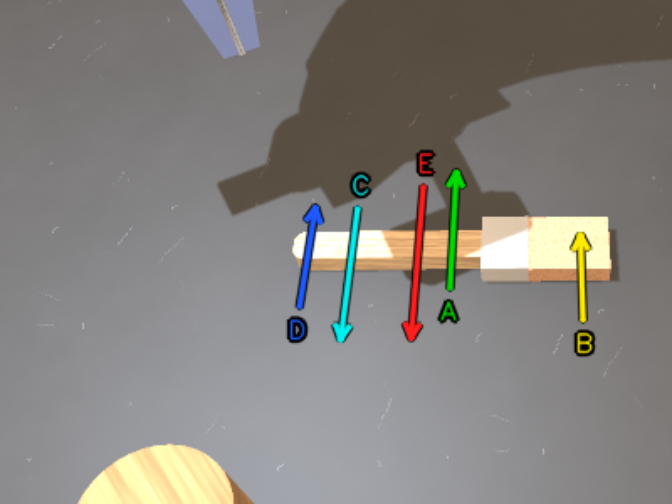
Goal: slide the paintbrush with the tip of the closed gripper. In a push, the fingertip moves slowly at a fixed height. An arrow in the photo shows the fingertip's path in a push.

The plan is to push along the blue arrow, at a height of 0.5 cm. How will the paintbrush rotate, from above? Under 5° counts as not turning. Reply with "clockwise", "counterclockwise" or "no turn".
clockwise
